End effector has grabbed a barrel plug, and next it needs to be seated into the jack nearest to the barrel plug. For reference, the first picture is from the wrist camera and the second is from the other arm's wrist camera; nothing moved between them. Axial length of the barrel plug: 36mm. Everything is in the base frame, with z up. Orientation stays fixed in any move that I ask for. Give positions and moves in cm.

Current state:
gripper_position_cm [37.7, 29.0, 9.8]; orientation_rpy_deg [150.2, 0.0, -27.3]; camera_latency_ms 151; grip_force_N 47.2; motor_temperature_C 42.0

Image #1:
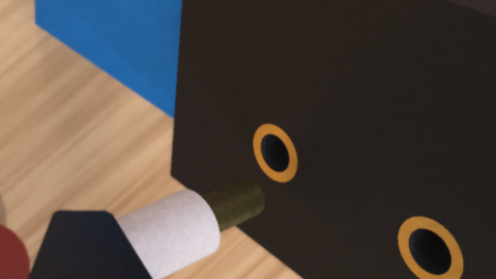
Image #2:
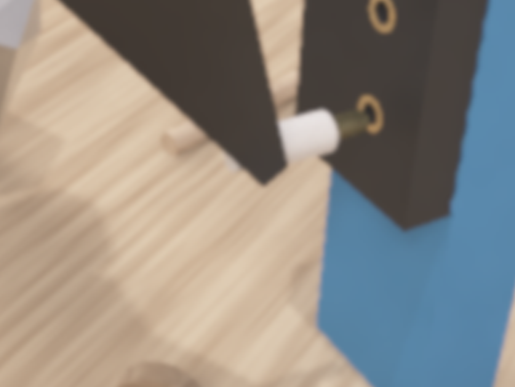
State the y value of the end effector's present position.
29.0 cm

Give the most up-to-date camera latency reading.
151 ms
